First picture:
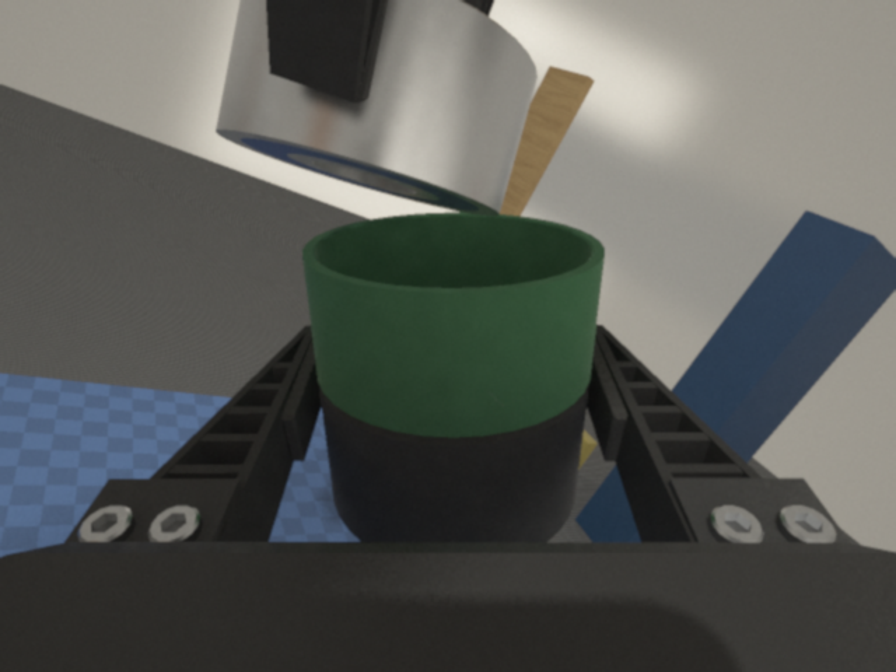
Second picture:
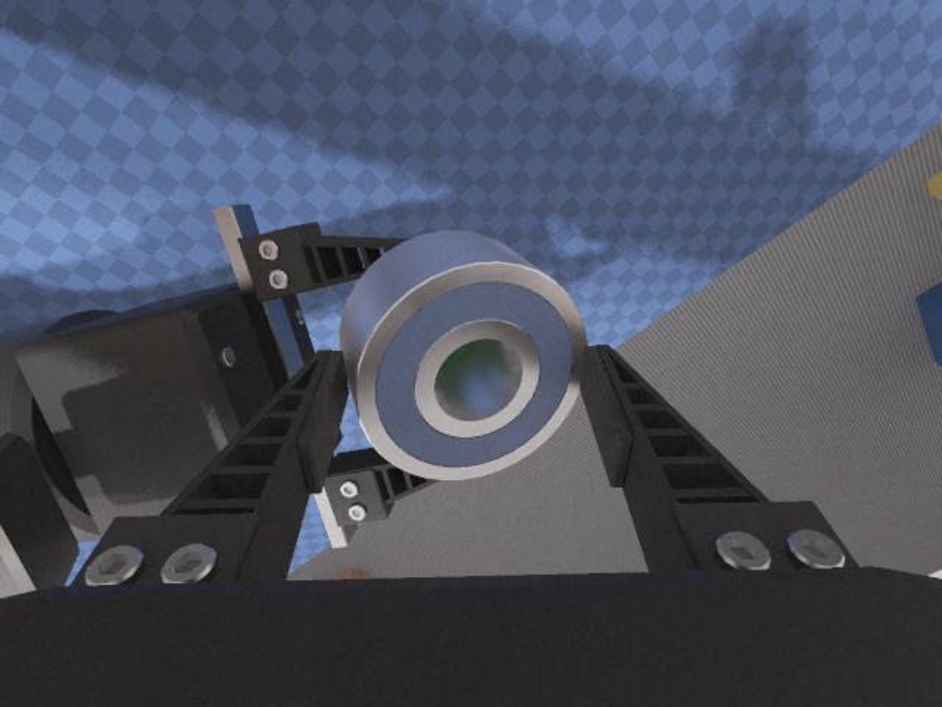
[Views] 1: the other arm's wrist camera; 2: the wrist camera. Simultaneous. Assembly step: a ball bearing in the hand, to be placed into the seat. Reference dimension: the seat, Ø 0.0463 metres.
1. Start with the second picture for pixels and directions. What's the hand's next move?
Tilt the ball bearing's back end 18.7° to the left and 11.0° nearer to the camera, pivoting on its leading end. Shift the ball bearing 4.1 mm to the right and 13.7 mm further from the camera. Then guide it straight in.
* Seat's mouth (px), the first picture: [453, 242]
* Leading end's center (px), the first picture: [365, 178]
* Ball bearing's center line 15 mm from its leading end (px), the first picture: [387, 83]
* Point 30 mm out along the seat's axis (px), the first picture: [452, 41]
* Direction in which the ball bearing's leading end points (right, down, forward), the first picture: [-0.26, 0.95, 0.16]
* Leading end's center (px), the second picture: [445, 334]
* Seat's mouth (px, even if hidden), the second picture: [461, 380]
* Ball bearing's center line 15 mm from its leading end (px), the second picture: [468, 365]
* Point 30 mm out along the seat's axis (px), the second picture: [462, 429]
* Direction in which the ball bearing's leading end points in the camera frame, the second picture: [-0.33, -0.44, 0.84]
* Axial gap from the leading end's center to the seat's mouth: 10.7 mm
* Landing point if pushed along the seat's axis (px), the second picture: [447, 323]
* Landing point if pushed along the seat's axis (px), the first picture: [369, 242]
